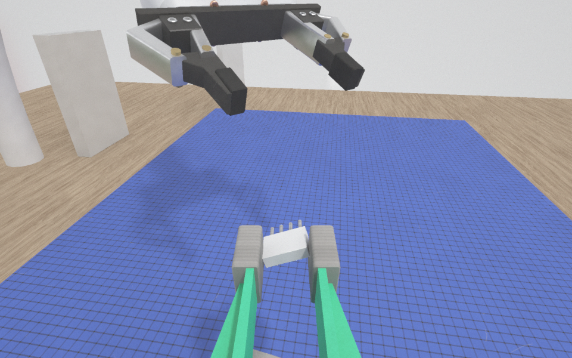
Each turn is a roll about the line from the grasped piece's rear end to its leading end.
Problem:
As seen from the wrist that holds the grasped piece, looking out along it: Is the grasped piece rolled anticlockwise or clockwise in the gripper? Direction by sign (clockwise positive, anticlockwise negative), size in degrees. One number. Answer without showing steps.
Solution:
-18
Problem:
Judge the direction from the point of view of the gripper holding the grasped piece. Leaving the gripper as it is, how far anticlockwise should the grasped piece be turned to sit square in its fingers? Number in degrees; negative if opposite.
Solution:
-18
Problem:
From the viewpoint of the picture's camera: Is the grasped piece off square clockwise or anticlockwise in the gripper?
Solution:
Anticlockwise
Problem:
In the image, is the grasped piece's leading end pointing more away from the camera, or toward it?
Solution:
Away
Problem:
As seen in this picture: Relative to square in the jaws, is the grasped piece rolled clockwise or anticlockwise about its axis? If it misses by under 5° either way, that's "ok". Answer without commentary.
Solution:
Anticlockwise
